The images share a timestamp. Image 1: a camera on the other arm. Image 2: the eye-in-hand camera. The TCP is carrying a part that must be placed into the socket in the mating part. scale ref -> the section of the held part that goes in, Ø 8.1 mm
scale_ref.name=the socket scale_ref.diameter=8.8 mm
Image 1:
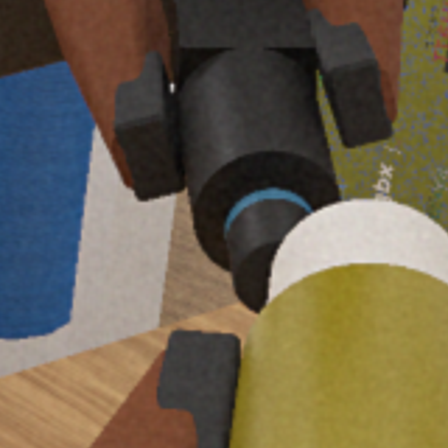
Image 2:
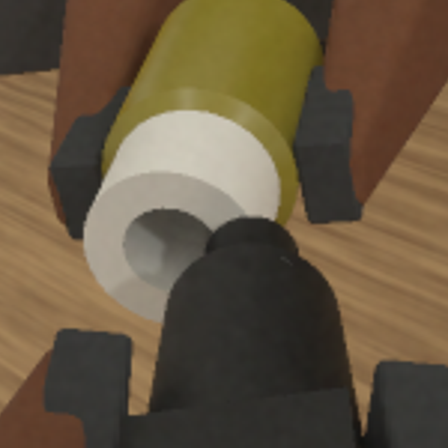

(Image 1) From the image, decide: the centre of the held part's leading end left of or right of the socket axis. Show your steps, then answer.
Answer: Tip at (280, 280), socket at (367, 286)
Gap along the axis ≈ 0.8 mm
Pushed straight in, it lands at (280, 285)
Its miss has a component of 87.6 px left
Scale that way ≈ 12.13 px/mm
Offset = 87.6 / 12.13 = 7.2 mm
Final answer: Left
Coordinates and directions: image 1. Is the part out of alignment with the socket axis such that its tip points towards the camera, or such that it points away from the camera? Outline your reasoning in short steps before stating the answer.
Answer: Tip at (280, 280)
30 mm back along its center line: (248, 119)
If it were straight, that would be at (294, 134)
The difference has a component of 15.6 px towards the camera
At about 8.68 px/mm, that's 15.6 / 8.68 = 1.8 mm
Its tail end leans asin(1.8 / 30) = 3° that way, so its tip points away from the camera
Final answer: Away
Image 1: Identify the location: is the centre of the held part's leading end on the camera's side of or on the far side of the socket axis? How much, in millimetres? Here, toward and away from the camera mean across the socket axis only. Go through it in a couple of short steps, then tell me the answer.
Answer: Image 1: tip at (280, 280), socket at (367, 286)
Image 2: tip at (251, 255), socket at (171, 251)
Let g be the gap along the axis, d the offset away from image 1's camera, and s the offset to the right in image 1
s ≈ -7.2 mm
In image 1 it looks 0.6 mm out along the axis: 0.51 g - 0.86 d - 0.06 s = 0.6
In image 2 it looks -2.0 mm out along the axis: 0.59 g + 0.72 d + 0.37 s = -2.0
Solving: g = 0.8 mm, d = 0.3 mm
Final answer: 0.3 mm to the far side
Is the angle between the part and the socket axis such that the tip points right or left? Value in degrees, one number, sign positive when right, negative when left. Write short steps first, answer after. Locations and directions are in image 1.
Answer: Tip at (280, 280)
30 mm back along its center line: (248, 119)
If it were straight, that would be at (294, 134)
The difference has a component of 46.0 px left
At about 9.47 px/mm, that's 46.0 / 9.47 = 4.9 mm
Its tail end leans asin(4.9 / 30) = 9° that way, so its tip points right
Final answer: 9
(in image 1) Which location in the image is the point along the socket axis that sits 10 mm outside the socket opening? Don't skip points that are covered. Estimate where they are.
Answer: (366, 229)
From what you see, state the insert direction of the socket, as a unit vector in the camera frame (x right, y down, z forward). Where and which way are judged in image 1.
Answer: [-0.09, 0.37, -0.93]
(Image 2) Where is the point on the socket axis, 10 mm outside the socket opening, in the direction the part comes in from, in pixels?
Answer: (147, 319)
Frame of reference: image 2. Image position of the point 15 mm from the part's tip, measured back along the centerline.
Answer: (252, 354)
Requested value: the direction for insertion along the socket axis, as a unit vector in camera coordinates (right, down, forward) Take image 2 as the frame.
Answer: [0.23, -0.43, 0.87]
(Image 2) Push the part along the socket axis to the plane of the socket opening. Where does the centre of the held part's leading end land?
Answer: (253, 250)
